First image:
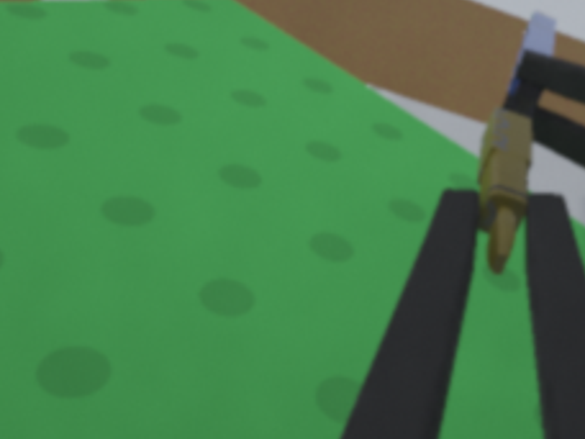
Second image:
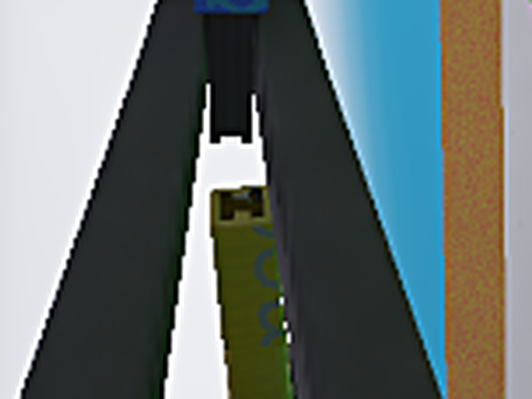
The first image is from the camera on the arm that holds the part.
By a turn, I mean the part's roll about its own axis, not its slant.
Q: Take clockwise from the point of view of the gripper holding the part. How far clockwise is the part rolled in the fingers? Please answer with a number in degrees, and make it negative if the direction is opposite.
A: 19
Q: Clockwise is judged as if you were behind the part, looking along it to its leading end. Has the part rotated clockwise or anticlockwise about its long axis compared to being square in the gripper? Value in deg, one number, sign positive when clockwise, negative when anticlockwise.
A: 19
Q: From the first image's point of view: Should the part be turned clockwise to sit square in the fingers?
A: no
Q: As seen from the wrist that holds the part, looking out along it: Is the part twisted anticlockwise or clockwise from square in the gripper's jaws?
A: clockwise
